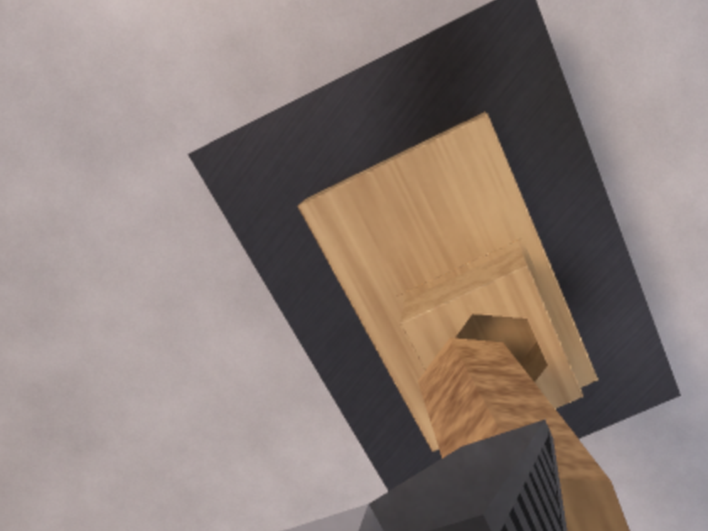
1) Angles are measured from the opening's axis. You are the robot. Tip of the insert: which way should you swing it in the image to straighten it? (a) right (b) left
a

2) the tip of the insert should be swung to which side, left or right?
right

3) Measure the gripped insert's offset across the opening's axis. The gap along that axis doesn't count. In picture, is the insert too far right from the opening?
No

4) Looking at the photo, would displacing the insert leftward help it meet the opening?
No

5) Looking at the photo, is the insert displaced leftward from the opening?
Yes

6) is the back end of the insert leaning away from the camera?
no

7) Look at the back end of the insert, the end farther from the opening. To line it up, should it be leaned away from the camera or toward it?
Away

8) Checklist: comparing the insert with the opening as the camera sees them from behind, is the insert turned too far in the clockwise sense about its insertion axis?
Yes

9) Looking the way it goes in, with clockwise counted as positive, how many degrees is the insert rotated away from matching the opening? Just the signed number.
+3

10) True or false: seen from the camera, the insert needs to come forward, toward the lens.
True

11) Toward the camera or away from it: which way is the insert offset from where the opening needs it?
Away

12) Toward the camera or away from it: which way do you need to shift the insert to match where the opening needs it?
Toward
